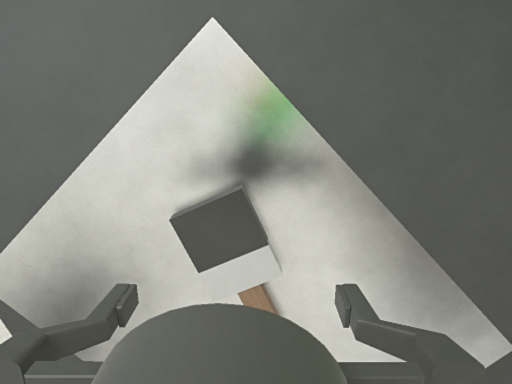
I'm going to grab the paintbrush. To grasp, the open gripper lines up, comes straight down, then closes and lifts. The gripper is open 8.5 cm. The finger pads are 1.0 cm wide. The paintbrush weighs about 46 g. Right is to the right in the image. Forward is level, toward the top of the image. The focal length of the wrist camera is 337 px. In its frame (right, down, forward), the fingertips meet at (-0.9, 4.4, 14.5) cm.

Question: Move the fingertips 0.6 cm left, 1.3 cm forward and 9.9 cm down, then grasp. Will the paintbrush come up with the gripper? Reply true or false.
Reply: false

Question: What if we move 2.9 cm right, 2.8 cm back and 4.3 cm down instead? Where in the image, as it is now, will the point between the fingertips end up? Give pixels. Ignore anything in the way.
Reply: (292, 293)

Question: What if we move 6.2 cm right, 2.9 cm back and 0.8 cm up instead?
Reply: (380, 363)

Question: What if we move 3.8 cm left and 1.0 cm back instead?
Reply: (150, 313)

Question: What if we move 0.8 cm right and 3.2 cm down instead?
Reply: (255, 259)

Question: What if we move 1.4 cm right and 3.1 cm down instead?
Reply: (267, 259)

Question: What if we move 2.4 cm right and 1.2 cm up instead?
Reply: (293, 311)

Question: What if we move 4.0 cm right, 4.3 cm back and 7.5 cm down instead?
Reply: (303, 285)

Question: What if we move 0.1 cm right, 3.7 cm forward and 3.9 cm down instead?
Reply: (241, 187)
